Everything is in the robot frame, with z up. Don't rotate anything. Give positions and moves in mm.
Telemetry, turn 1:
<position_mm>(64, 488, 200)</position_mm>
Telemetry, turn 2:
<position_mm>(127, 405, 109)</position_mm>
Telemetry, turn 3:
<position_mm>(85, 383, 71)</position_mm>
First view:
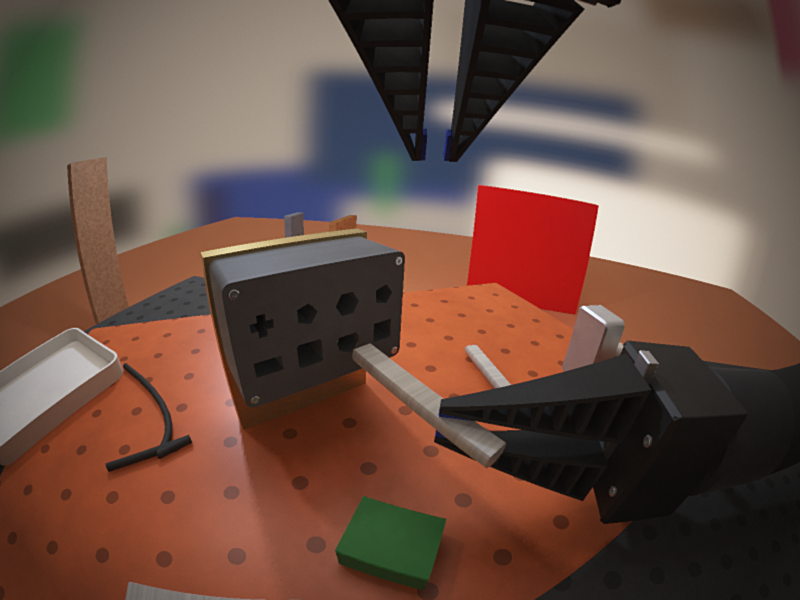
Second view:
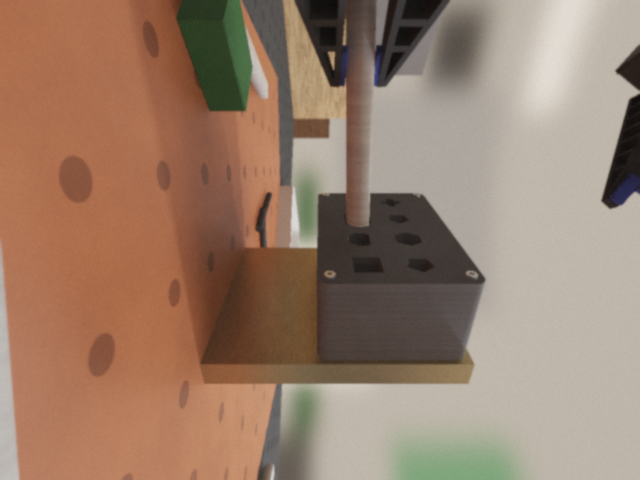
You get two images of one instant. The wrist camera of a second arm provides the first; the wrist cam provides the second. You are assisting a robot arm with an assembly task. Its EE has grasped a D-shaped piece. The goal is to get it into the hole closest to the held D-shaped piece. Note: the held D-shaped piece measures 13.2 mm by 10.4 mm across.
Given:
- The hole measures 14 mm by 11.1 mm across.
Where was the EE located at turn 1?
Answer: (64, 488, 200)
